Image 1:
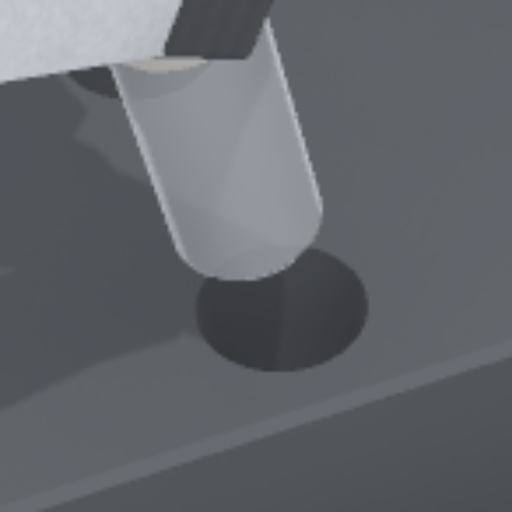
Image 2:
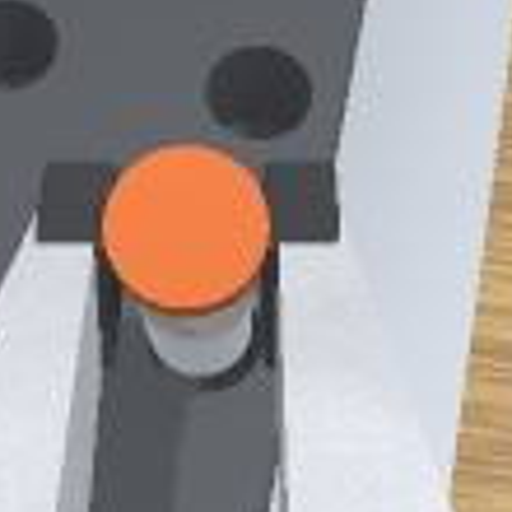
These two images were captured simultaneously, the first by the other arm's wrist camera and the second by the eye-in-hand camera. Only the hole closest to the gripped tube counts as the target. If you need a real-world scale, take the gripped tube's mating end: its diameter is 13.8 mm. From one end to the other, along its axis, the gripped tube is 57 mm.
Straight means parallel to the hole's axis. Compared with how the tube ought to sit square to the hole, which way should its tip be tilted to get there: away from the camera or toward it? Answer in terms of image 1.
Toward it
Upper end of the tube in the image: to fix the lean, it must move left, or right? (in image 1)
right
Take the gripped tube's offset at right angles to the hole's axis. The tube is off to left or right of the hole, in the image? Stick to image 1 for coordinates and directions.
Left
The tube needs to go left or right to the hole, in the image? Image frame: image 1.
Right
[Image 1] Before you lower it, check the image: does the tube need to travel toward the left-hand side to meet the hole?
No
